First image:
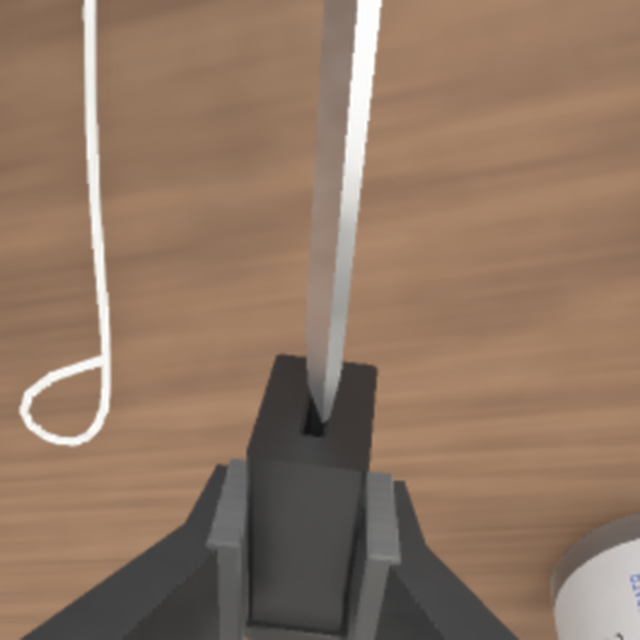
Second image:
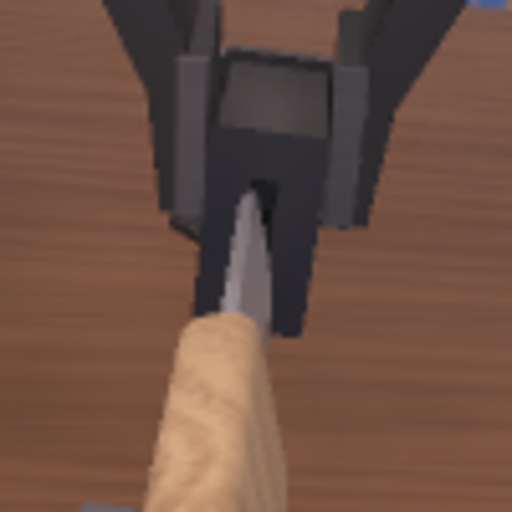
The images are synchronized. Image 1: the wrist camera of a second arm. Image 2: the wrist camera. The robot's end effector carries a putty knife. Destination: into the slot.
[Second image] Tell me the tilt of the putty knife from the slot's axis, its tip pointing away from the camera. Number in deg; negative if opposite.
0
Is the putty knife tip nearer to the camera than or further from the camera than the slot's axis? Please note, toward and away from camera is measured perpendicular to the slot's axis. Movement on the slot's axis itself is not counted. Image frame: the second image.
nearer
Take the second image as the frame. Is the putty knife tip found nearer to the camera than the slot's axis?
yes
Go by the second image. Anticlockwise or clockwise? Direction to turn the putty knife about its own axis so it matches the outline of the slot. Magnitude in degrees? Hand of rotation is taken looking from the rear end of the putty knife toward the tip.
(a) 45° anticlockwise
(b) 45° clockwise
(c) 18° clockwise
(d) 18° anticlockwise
c
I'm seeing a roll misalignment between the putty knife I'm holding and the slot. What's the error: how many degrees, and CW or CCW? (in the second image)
18° CCW
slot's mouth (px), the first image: [318, 406]
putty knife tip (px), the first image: [317, 401]
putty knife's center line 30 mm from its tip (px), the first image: [337, 154]
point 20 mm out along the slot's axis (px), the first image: [329, 264]
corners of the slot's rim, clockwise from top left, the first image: [314, 380], [332, 382], [322, 435], [302, 433]
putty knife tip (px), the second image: [259, 227]
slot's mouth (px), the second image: [258, 236]
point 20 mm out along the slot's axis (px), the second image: [251, 290]
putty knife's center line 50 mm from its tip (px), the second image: [239, 381]
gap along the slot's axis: 2.0 mm
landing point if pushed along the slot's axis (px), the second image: [260, 222]
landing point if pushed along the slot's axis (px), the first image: [316, 414]
